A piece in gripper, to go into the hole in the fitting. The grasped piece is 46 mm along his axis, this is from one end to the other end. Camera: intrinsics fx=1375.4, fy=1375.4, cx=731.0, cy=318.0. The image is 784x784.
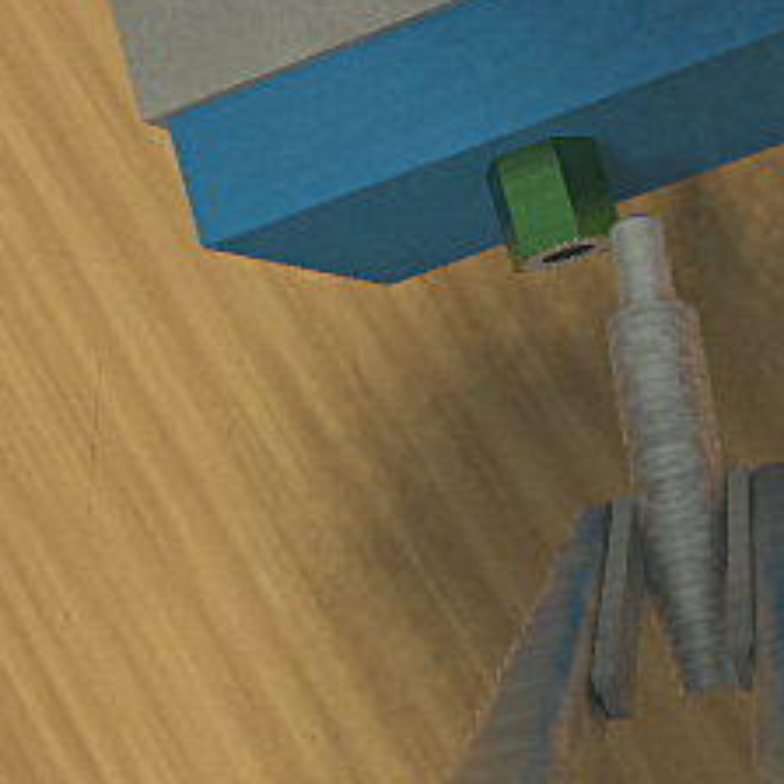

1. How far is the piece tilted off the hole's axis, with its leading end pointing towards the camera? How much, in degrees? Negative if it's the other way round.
-18

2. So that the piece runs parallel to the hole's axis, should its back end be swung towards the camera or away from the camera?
Away

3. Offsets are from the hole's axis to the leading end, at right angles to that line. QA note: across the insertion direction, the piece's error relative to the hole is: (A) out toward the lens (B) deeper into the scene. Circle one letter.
A

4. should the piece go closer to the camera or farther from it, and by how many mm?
farther from the camera, 8.4 mm

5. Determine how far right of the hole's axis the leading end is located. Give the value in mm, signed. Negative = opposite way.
7.4

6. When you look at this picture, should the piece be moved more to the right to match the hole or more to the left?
left
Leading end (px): (635, 223)
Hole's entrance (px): (568, 253)
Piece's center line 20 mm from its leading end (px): (666, 407)
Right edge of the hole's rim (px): (594, 245)
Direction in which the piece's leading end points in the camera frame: [-0.18, -0.89, 0.42]

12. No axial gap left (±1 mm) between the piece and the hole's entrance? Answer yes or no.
Yes
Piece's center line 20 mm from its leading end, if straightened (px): (695, 413)
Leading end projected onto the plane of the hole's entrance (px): (633, 216)
